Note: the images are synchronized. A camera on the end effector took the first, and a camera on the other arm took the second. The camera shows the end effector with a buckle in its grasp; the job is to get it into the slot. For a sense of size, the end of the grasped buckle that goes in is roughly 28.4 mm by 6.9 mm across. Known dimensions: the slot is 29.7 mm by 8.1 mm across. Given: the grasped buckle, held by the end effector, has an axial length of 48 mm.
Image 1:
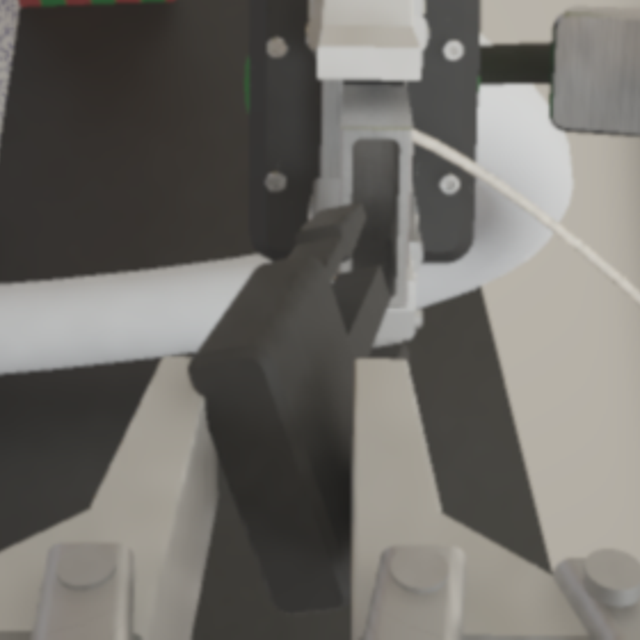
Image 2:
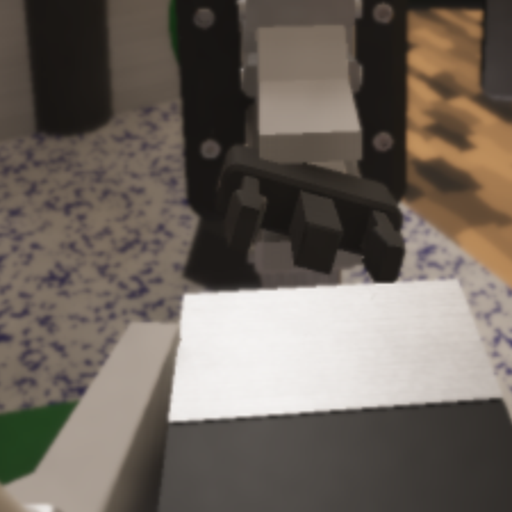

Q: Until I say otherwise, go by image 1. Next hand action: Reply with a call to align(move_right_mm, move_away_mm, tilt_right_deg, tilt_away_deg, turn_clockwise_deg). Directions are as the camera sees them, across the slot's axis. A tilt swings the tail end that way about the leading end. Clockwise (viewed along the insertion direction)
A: align(1.9, 1.0, 12, 0, 18)
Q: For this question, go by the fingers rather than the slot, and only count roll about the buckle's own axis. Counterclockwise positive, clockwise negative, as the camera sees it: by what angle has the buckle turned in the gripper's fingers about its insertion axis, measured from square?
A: 18°
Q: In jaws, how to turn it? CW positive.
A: +18°
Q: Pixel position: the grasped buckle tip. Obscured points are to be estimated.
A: (364, 285)
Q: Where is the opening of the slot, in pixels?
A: (374, 220)
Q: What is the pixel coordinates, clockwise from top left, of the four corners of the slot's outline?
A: (352, 138), (400, 138), (396, 299), (349, 299)
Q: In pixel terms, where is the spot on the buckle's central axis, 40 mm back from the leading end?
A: (290, 444)
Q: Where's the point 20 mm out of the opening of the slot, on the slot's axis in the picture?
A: (376, 273)
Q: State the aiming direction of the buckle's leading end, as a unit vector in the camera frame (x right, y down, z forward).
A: [0.21, -0.27, 0.94]
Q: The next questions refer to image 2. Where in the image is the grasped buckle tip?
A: (318, 249)
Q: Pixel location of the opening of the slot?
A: (323, 329)
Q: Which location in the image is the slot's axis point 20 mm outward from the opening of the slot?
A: (314, 255)
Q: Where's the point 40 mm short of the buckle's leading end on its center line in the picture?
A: (306, 196)
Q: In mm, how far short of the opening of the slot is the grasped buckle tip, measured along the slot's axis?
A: 25.9 mm
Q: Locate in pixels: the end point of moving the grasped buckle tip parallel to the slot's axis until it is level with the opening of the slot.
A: (331, 342)
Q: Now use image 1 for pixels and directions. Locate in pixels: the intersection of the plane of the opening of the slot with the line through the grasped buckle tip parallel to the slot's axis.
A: (363, 216)
